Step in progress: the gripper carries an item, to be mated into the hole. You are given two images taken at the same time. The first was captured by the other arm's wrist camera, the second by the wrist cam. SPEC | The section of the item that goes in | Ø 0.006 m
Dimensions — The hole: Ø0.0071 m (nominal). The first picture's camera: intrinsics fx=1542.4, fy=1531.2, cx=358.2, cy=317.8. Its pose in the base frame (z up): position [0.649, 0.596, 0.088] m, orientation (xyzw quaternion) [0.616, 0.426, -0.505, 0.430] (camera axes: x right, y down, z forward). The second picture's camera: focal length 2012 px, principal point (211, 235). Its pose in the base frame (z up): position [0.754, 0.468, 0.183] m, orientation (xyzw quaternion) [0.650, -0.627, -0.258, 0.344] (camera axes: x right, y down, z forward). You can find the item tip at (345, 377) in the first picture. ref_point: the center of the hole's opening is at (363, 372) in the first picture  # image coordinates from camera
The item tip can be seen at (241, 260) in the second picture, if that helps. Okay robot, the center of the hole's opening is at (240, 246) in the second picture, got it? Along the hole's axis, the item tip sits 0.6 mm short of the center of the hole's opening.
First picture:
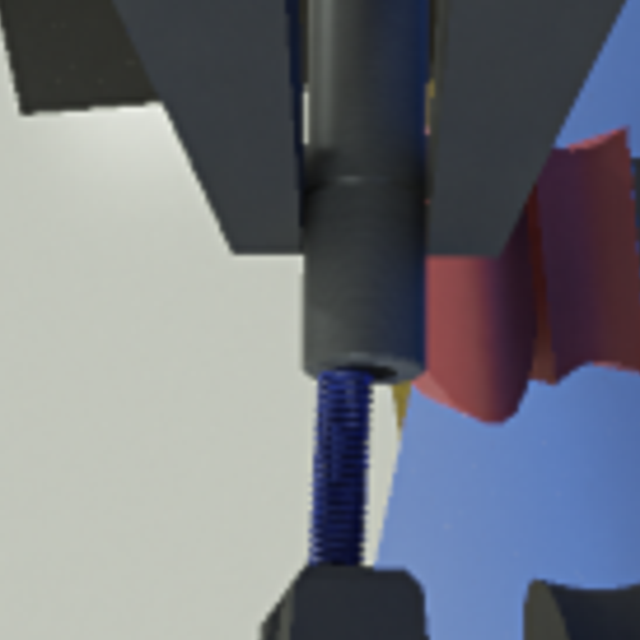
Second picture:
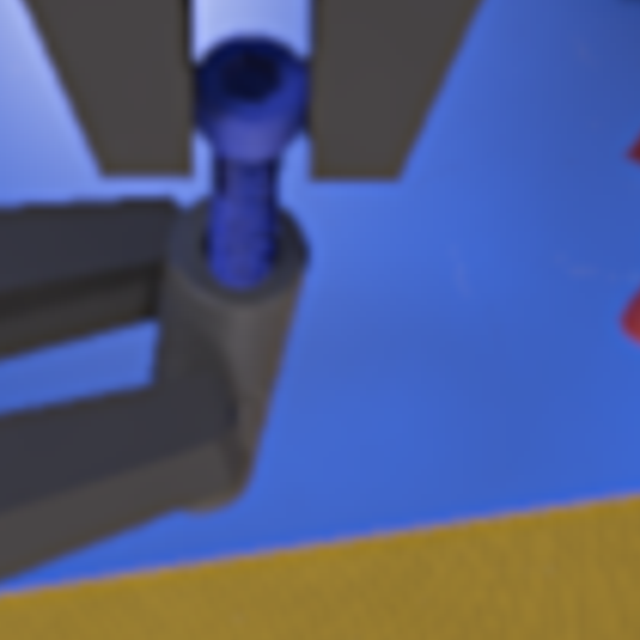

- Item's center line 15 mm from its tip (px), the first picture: (338, 520)
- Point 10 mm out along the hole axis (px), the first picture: (362, 468)
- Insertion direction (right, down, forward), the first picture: [0.01, -0.96, 0.27]
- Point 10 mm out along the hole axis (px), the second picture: (252, 187)
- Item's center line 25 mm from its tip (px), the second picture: (249, 110)
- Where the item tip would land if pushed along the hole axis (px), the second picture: (240, 264)
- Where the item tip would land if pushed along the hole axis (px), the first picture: (345, 371)
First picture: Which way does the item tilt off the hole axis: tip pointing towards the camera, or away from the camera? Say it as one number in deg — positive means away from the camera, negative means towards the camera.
5
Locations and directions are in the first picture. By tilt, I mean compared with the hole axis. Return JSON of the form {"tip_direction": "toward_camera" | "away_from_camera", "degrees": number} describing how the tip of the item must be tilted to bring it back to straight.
{"tip_direction": "toward_camera", "degrees": 5}
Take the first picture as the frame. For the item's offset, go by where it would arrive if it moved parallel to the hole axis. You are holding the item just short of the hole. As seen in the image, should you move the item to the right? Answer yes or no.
Yes
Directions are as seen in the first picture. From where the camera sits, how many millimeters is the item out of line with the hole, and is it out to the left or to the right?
2 mm, to the left
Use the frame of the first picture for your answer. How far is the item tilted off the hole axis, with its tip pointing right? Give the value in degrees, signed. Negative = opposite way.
2
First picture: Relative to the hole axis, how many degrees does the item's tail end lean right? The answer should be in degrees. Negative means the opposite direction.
-2
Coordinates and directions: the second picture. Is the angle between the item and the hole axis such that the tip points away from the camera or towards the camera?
Away
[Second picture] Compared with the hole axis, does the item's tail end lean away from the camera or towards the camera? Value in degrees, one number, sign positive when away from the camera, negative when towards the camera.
-3
